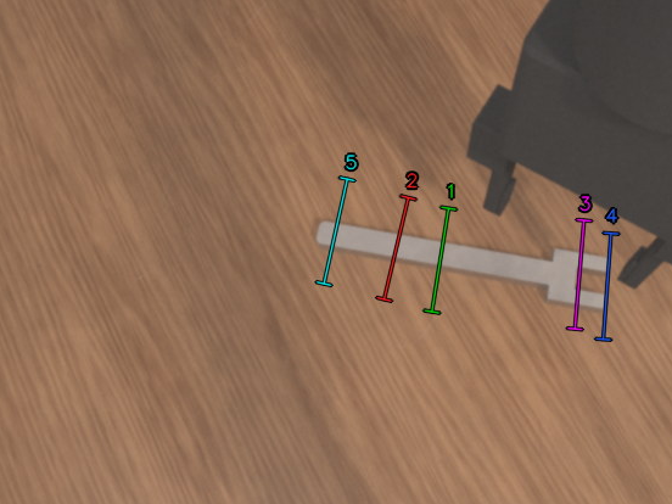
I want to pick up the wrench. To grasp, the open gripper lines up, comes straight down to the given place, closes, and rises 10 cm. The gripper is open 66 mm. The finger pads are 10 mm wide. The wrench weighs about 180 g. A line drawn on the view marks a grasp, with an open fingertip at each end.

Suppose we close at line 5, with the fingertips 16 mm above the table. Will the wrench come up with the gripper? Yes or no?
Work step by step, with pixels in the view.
Open fingertips: (323, 283) and (347, 179)
Way in: clear.
Between the pads: nothing. They close 8 mm short of it.
Answer: No
